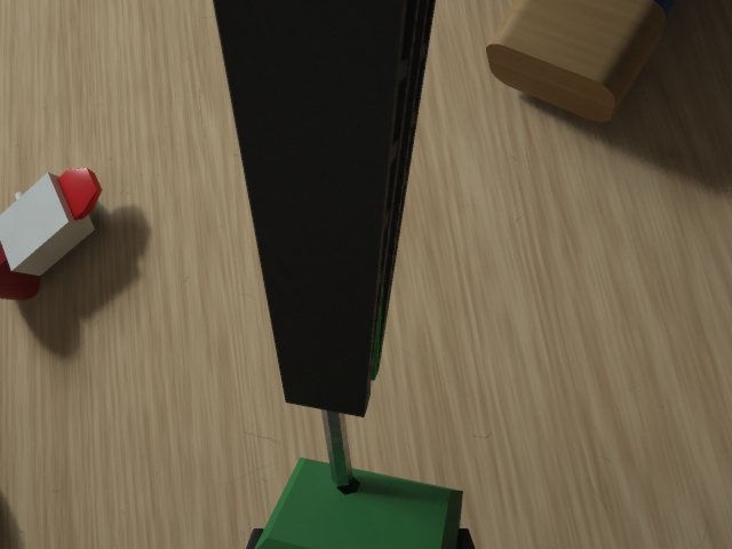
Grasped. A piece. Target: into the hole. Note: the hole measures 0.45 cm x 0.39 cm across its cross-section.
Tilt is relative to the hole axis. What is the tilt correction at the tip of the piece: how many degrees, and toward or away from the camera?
3° away from the camera
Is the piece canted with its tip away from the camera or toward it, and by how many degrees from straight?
Tip toward the camera, 3°
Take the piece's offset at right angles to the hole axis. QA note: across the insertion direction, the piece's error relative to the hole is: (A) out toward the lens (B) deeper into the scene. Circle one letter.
B
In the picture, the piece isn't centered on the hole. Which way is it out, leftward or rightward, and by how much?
Leftward, 1 mm
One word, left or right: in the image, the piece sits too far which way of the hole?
left
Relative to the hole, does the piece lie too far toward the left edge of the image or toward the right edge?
It lies too far toward the left edge.
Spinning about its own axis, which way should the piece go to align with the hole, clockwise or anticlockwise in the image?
It should go anticlockwise.
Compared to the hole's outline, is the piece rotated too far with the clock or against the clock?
with
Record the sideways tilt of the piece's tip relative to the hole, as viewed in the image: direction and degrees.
Right, 3°
